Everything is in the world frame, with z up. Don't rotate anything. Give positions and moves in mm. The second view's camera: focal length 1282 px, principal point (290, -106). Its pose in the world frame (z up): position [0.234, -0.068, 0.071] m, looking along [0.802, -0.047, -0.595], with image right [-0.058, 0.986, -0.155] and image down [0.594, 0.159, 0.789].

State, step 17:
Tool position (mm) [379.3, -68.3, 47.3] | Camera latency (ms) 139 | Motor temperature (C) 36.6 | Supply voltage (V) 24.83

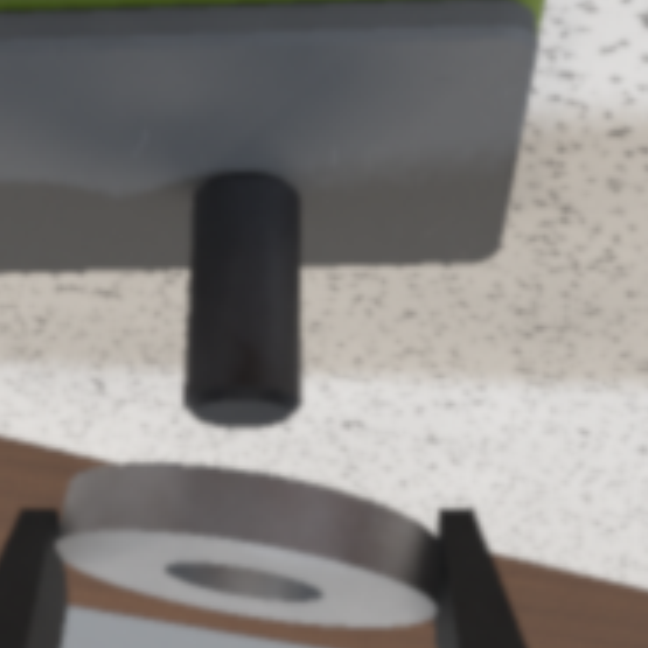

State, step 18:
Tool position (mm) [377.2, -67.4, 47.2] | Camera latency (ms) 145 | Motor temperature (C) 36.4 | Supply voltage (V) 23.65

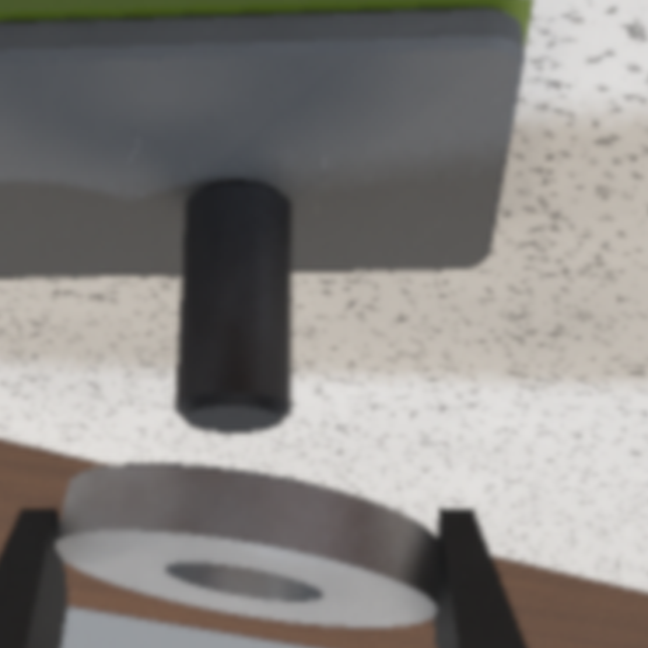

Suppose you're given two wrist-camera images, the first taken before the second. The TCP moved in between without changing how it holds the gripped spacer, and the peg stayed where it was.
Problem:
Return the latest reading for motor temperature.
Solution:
36.4 C
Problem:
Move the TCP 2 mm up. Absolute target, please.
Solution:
[377.2, -67.4, 49.2]
